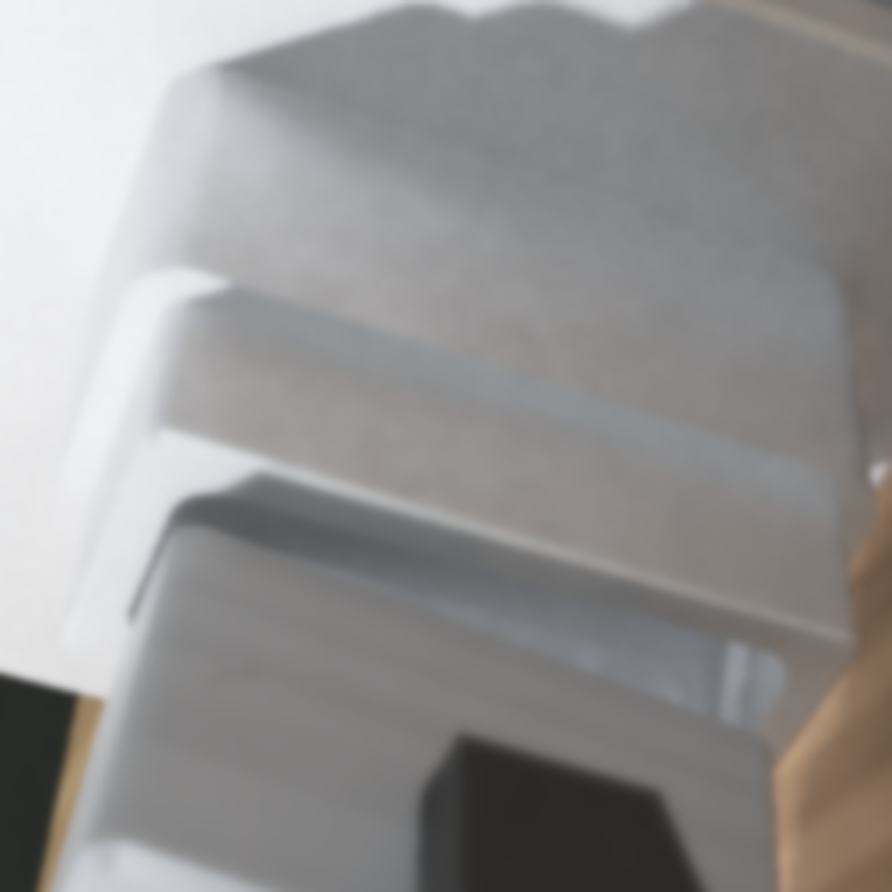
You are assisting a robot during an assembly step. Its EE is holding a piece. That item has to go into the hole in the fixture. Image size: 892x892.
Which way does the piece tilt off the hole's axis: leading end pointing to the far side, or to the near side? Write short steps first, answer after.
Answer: Leading end at (450, 698)
10 mm back along its center line: (436, 822)
If it were straight, that would be at (446, 843)
The difference has a component of 19.3 px to the near side
At about 13.14 px/mm, that's 19.3 / 13.14 = 1.5 mm
Its tail end leans asin(1.5 / 10) = 9° that way, so its leading end points to the far side
Final answer: Far side
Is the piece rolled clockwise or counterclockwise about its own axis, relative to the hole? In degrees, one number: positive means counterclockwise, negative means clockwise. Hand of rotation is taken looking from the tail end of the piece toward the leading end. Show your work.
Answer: Across its leading end, its midline runs from (163, 592) to (723, 799)
Matched to the hole, that would run from (161, 597) to (726, 794)
So it's rolled about 1° clockwise
Final answer: -1
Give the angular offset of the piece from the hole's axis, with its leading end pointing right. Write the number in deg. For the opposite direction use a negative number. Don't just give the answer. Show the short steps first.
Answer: Leading end at (450, 698)
10 mm back along its center line: (436, 822)
If it were straight, that would be at (446, 843)
The difference has a component of 10.7 px left
At about 20.12 px/mm, that's 10.7 / 20.12 = 0.5 mm
Its tail end leans asin(0.5 / 10) = 3° that way, so its leading end points right
Final answer: +3
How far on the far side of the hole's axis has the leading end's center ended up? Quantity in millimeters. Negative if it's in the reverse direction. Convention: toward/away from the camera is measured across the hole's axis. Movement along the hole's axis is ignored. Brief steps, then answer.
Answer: Leading end at (450, 698), hole at (461, 650)
Gap along the axis ≈ 3.6 mm
Pushed straight in, it lands at (451, 650)
Its miss has a component of 0.5 px to the far side
Scale that way ≈ 13.09 px/mm
Offset = 0.5 / 13.09 = 0.0 mm
Final answer: 0.0
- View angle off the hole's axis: 45 degrees
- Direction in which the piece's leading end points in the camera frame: [0.04, -0.58, 0.81]
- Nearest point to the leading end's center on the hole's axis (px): (460, 698)
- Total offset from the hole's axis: 0.6 mm
